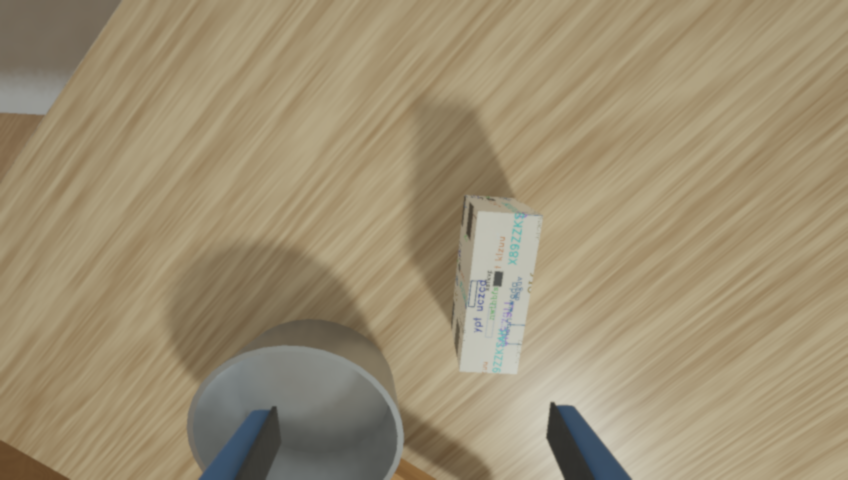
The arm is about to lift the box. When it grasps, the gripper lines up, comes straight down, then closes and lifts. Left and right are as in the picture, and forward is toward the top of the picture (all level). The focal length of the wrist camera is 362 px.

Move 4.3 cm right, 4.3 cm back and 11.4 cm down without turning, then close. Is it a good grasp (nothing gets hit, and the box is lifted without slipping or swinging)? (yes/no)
yes

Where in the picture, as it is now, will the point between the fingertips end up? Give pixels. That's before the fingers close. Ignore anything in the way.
[485, 336]

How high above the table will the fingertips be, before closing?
2.2 cm
